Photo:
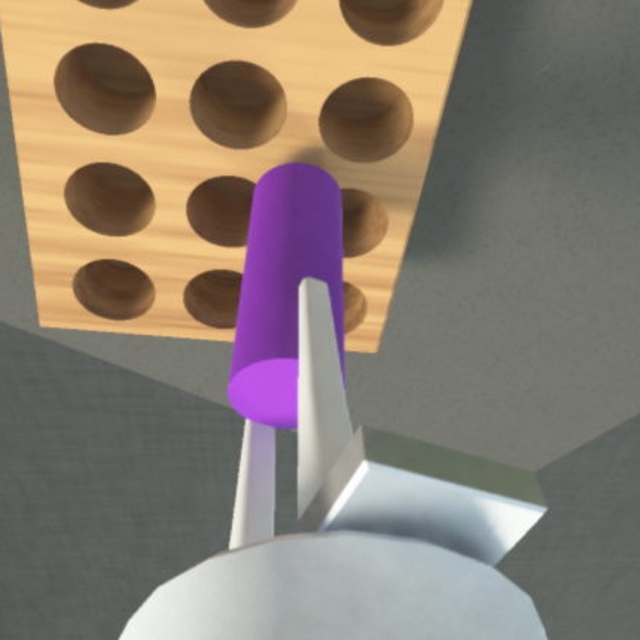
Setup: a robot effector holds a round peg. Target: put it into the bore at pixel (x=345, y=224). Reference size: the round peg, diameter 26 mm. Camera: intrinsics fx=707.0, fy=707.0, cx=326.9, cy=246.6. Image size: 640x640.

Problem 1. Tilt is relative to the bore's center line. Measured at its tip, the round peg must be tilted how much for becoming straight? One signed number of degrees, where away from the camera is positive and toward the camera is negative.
+5°
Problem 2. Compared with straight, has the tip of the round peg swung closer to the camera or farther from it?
closer
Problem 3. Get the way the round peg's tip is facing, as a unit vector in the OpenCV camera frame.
[0.00, -0.67, 0.74]
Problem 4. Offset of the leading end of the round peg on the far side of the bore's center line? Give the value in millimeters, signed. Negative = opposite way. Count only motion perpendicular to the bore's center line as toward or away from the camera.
-16
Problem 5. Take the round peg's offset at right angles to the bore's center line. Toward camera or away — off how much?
16 mm toward the camera.
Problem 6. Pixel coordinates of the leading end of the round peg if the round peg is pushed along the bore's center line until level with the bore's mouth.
x=297, y=183
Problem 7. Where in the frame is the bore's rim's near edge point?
x=344, y=188
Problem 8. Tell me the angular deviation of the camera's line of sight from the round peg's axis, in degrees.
38°
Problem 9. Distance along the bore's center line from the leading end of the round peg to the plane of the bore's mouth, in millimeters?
8 mm
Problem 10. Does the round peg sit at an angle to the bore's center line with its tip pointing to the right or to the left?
right
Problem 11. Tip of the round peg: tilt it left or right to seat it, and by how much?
Left by 2°
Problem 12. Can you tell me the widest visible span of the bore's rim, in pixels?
86 px
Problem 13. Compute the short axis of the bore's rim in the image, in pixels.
70 px
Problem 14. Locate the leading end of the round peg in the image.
x=297, y=198
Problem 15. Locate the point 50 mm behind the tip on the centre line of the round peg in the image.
x=290, y=326
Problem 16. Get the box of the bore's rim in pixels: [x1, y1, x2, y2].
[302, 188, 388, 258]
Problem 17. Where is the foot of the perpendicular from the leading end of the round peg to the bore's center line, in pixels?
x=347, y=240
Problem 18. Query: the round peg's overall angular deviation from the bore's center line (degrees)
5°
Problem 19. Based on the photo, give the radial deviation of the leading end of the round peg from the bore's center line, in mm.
22 mm
